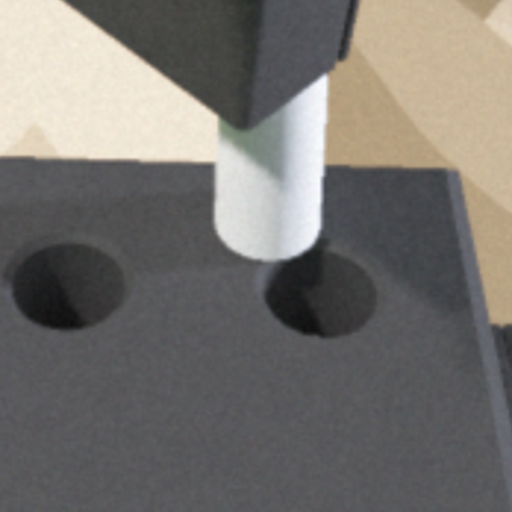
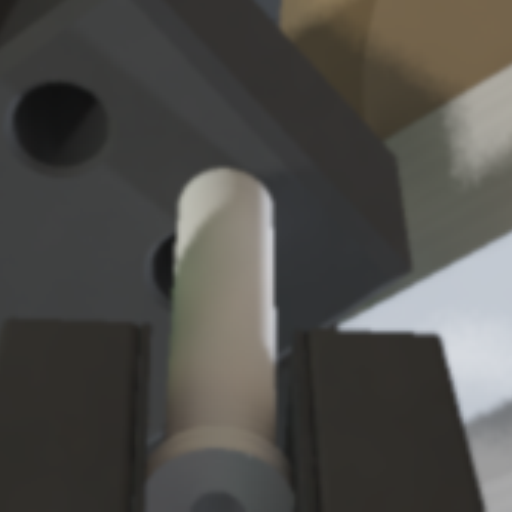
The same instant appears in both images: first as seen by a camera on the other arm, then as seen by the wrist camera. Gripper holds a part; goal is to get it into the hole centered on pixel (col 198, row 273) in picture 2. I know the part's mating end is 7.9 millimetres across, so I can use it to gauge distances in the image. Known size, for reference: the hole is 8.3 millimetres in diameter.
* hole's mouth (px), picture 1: [320, 286]
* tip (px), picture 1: [266, 221]
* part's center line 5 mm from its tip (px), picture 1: [268, 170]
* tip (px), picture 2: [225, 209]
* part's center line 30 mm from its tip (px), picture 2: [219, 475]
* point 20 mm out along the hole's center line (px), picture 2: [191, 448]
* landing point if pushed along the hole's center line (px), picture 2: [225, 207]
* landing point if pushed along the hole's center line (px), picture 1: [266, 223]

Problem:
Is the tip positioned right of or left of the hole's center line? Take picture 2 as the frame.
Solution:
right

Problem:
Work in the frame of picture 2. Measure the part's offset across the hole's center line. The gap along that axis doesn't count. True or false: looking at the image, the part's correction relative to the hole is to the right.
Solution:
False

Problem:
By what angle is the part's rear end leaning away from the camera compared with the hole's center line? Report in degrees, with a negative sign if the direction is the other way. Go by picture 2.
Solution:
-1.0

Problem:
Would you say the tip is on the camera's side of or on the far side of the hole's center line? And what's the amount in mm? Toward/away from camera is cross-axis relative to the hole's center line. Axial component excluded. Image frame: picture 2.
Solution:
camera's side, 6.8 mm

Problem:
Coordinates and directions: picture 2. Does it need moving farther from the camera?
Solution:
Yes.
